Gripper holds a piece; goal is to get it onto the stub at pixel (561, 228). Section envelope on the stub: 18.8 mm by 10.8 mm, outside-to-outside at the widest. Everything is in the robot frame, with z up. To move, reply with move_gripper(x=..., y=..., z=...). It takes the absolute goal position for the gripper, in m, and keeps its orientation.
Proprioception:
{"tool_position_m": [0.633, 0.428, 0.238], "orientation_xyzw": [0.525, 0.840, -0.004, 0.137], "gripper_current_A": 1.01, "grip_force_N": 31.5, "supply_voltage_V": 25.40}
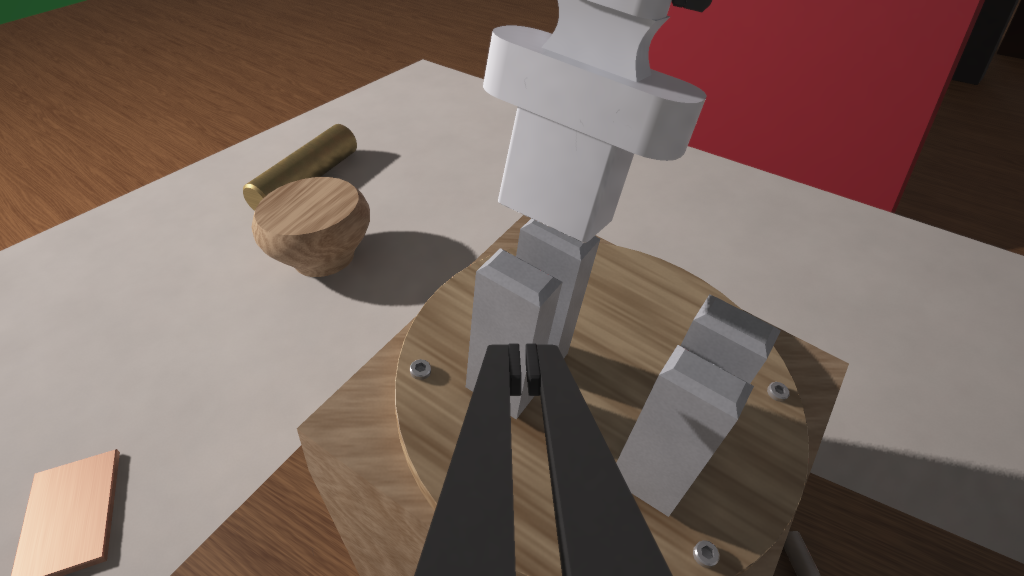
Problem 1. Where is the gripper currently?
[0.633, 0.428, 0.238]
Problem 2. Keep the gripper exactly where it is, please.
move_gripper(x=0.633, y=0.428, z=0.238)
